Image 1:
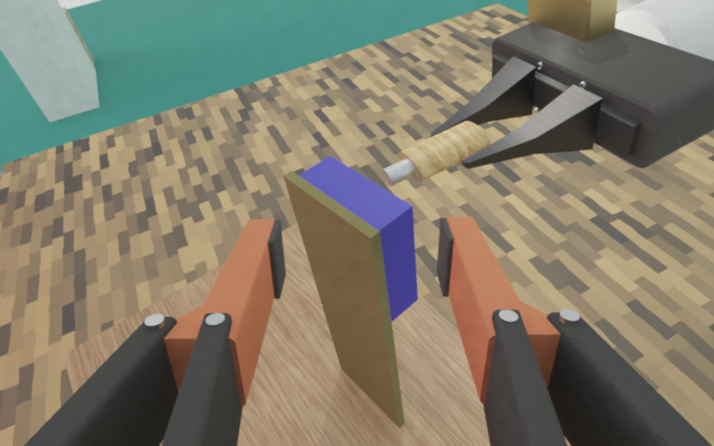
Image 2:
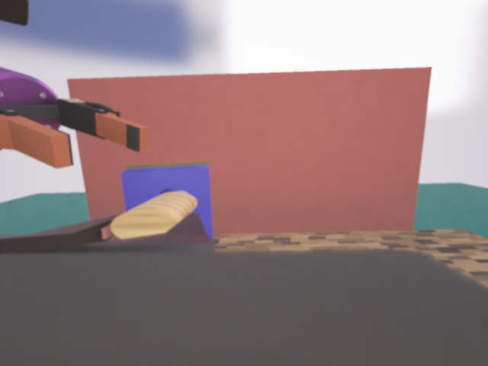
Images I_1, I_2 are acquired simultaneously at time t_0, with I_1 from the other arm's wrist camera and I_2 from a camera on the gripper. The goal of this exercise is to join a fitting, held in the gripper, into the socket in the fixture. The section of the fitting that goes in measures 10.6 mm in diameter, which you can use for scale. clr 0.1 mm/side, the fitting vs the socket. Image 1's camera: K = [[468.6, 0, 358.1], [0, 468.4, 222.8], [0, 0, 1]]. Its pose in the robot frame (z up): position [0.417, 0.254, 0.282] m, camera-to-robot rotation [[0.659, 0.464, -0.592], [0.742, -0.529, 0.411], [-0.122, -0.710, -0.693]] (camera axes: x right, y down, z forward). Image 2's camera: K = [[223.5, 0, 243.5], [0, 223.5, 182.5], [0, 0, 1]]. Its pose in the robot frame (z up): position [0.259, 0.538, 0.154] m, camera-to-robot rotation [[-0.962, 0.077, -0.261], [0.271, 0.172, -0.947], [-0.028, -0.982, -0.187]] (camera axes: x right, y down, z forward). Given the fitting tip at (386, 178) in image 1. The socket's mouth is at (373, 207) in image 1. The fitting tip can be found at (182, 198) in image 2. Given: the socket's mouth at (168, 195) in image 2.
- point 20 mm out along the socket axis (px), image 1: (399, 188)
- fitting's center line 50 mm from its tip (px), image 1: (461, 142)
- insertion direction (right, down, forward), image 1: [-0.74, 0.53, -0.41]
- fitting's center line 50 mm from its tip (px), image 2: (153, 219)
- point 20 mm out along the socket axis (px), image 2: (166, 202)
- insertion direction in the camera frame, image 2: [-0.27, -0.17, 0.95]
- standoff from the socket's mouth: 20.0 mm
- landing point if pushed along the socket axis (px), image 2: (181, 191)
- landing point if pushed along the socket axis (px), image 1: (360, 196)
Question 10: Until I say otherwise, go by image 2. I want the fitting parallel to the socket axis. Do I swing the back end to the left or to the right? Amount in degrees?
right, 14.7 deg
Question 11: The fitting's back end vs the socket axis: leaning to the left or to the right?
left
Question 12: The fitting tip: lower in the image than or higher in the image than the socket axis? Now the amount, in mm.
higher, 2.3 mm
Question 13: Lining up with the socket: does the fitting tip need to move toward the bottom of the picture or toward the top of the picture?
down
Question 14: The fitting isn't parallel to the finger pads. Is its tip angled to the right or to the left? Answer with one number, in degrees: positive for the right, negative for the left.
0.0
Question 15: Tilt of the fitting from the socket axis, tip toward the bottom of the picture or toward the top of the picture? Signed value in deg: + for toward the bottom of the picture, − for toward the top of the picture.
3.0
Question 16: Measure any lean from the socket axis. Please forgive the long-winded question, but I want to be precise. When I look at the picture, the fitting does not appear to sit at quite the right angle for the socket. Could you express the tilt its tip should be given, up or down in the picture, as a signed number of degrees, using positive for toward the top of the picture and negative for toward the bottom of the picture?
+3.0°
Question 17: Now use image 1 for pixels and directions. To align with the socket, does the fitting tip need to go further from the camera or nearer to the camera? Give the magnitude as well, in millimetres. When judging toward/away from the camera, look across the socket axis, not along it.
nearer, 5.3 mm
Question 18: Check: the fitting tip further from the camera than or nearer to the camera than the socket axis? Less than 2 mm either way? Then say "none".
further
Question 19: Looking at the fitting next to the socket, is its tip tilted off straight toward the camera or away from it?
Its tip is tilted off away from the camera.
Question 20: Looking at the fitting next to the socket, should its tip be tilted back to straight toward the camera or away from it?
Its tip should be tilted back toward the camera.
